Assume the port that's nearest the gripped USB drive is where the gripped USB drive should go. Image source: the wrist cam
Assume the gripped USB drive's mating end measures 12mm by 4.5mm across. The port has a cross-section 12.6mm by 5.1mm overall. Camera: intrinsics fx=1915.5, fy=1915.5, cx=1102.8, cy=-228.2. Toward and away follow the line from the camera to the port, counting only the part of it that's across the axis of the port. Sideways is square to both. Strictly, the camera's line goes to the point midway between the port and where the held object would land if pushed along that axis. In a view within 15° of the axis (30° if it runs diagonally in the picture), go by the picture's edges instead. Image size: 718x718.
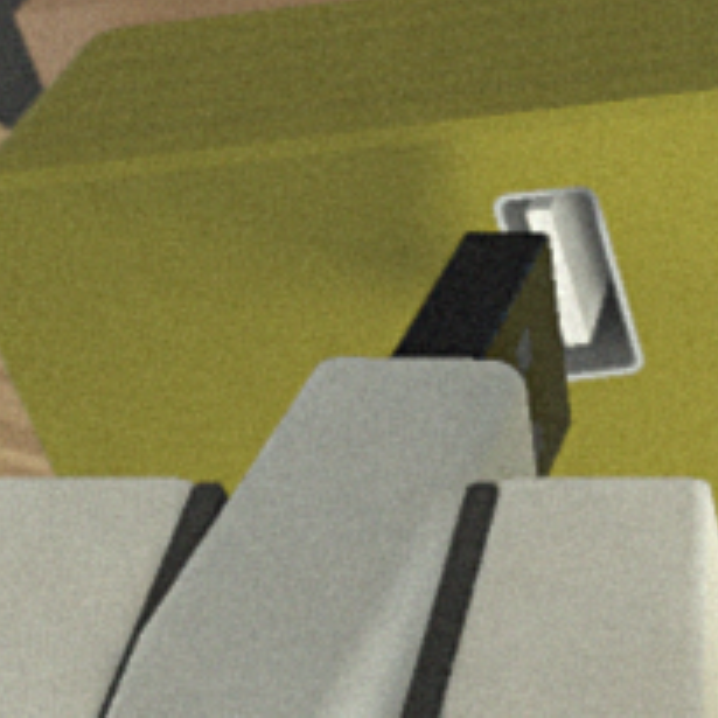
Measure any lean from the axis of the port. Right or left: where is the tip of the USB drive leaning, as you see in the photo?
right
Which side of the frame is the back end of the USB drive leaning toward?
Left
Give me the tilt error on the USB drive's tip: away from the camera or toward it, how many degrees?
Away from the camera, 3.1°
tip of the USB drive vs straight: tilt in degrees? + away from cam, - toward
+3.1°
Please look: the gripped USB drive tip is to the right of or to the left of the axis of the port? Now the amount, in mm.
Left, 2 mm
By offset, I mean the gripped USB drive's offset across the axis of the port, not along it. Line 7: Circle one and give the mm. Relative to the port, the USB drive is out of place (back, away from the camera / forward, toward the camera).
Forward, toward the camera, 4 mm
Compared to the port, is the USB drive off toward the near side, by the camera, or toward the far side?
Toward the near side, 4 mm.
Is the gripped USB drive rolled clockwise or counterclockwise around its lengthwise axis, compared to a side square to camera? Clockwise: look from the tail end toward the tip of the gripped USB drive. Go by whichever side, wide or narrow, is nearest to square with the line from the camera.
Counterclockwise
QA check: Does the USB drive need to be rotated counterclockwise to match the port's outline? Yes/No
Yes
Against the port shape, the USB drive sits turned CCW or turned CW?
CW
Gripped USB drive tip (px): [520, 328]
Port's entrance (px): [570, 285]
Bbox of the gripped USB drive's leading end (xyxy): [464, 228, 573, 424]
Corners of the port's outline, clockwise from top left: [498, 200], [589, 190], [639, 366], [552, 376]
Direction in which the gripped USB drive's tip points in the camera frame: [0.03, -0.34, 0.94]
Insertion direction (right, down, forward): [-0.03, -0.41, 0.91]
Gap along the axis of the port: 8 mm
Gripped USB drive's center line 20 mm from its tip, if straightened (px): [403, 645]
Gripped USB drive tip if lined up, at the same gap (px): [534, 389]
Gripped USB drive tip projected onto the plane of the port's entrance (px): [557, 227]
